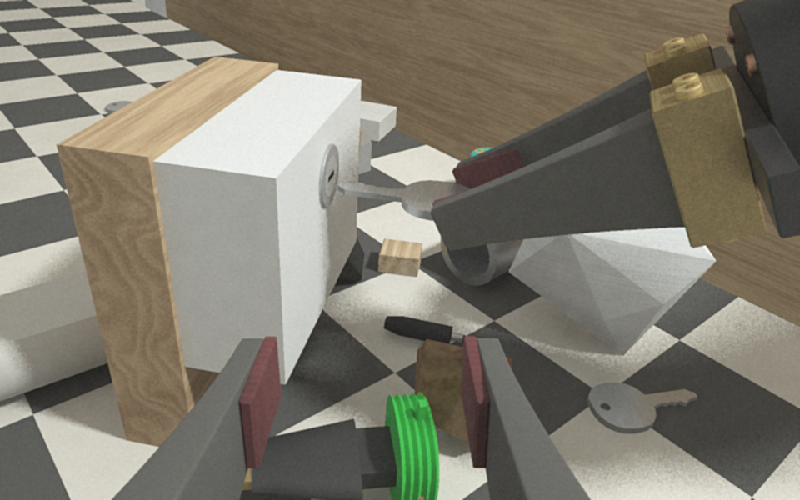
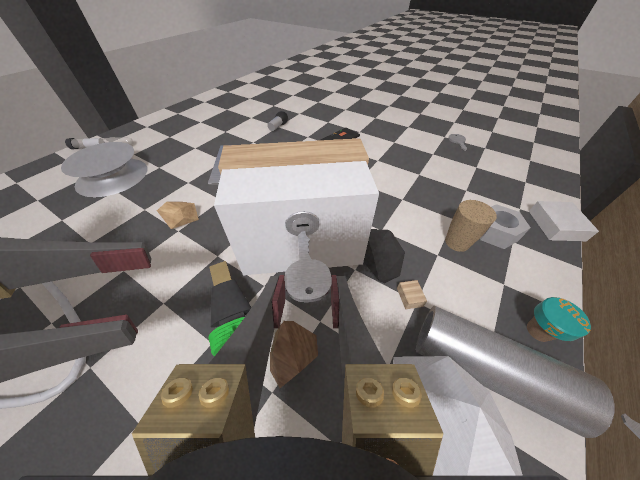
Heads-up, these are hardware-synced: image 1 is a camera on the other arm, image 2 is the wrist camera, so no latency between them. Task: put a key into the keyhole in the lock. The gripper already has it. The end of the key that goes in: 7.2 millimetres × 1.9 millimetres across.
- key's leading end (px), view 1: (338, 186)
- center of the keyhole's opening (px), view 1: (331, 176)
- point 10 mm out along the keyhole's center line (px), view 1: (360, 180)
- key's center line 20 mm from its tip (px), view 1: (398, 194)
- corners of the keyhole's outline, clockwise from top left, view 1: (334, 168), (334, 174), (328, 183), (328, 177)
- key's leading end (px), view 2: (303, 232)
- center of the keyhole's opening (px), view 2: (302, 225)
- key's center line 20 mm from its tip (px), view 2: (306, 258)
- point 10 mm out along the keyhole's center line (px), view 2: (303, 237)
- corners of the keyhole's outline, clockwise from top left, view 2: (296, 224), (308, 223), (308, 225), (296, 226)
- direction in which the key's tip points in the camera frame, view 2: [-0.11, -0.76, 0.64]
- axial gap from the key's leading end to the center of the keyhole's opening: 2.6 mm
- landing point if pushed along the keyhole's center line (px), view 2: (303, 229)
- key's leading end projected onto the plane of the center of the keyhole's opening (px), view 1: (331, 185)
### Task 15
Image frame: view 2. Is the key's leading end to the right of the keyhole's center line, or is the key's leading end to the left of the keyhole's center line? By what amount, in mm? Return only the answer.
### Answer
0.1 mm right
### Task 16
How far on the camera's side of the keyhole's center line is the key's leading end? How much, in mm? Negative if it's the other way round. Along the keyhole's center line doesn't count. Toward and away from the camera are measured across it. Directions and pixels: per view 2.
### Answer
-3.4
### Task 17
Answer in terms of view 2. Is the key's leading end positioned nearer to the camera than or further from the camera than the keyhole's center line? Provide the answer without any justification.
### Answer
further
